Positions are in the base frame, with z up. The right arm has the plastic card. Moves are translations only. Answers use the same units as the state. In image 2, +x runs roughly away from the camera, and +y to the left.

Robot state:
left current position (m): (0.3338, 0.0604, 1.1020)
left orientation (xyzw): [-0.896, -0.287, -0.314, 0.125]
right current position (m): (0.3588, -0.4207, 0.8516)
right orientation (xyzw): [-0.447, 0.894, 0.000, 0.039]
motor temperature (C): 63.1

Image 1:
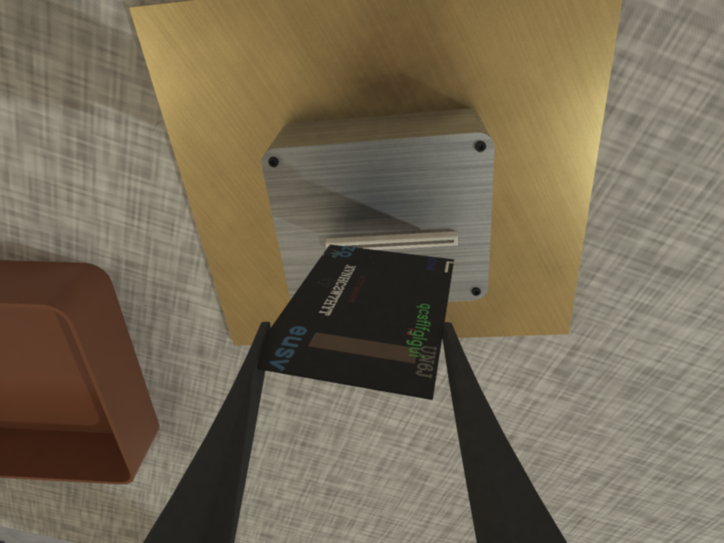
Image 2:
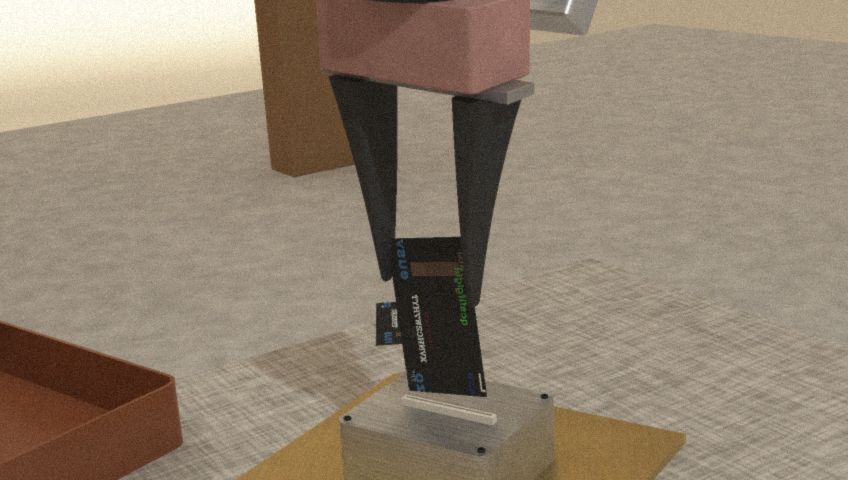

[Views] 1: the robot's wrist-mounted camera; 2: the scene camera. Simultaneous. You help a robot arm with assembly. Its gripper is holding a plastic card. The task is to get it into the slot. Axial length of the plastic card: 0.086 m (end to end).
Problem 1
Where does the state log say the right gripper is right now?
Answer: (0.3588, -0.4207, 0.8516)
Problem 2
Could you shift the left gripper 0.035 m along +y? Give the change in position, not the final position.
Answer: (0.0000, 0.0350, 0.0000)
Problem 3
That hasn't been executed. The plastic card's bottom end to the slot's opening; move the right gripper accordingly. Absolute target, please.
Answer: (0.3586, -0.4207, 0.8447)
